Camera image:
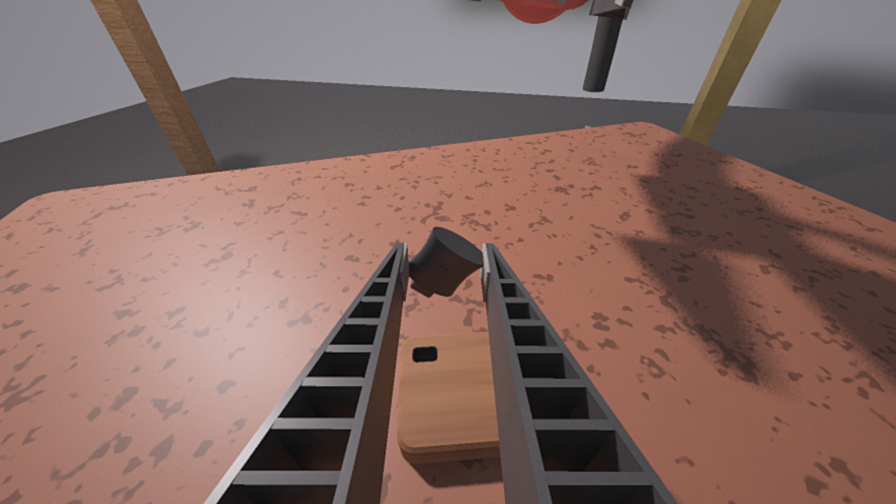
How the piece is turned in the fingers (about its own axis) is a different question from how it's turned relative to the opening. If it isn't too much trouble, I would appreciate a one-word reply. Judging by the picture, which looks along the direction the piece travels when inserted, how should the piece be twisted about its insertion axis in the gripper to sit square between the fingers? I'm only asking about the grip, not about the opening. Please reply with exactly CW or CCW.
CCW
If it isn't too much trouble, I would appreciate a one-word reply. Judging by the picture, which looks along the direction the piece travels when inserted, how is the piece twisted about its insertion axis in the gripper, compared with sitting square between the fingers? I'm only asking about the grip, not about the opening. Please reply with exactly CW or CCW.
CW
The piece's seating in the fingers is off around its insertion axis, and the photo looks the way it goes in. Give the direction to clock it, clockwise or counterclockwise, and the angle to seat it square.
counterclockwise, 15°
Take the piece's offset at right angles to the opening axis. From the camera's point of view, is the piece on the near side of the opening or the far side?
The far side.
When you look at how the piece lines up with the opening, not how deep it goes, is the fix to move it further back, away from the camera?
No
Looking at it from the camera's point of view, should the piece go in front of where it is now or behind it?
front
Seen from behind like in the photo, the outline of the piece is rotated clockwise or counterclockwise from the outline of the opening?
clockwise
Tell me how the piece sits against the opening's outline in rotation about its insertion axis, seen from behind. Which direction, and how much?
Clockwise, 16 degrees
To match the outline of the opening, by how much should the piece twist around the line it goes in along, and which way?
Anticlockwise, 16°.
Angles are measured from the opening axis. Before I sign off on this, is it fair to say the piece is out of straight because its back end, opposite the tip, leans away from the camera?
No
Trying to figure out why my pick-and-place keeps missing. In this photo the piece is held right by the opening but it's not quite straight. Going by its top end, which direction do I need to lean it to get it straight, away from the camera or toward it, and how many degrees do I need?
Away from the camera, 15°
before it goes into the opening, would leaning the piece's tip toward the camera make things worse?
no
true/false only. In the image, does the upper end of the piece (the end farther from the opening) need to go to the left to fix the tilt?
true
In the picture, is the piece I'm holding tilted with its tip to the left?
Yes
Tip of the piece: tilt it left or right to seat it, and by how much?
Right by 29°
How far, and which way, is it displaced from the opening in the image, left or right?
1 mm right
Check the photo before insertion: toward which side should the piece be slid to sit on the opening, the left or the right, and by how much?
The left, 1 mm
